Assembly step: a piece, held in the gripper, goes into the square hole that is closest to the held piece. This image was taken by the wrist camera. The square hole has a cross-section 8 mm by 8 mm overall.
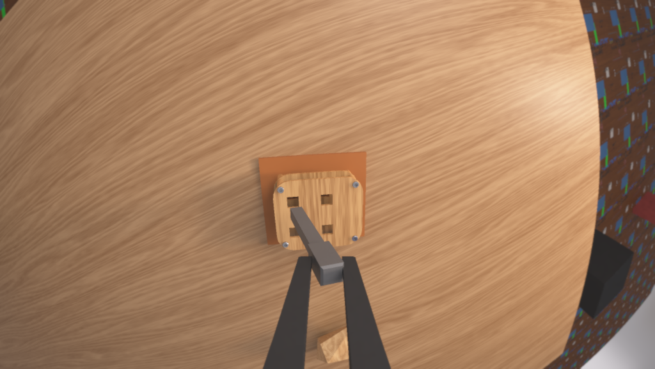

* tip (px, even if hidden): (295, 212)
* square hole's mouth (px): (293, 202)
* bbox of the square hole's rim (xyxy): [286, 196, 299, 208]
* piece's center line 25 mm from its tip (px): (305, 229)
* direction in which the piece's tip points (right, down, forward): [-0.31, -0.30, 0.90]
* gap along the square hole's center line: 16 mm
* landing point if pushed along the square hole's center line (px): (294, 202)
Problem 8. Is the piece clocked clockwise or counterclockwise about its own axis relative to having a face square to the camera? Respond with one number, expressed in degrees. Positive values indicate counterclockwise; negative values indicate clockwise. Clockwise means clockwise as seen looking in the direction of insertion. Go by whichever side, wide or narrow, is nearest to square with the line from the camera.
-25
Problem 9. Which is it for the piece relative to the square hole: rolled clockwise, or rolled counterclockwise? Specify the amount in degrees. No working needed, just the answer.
1° clockwise
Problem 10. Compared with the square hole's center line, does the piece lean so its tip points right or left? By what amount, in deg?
10° left
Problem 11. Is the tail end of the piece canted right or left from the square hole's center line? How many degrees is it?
10° right
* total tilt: 10°
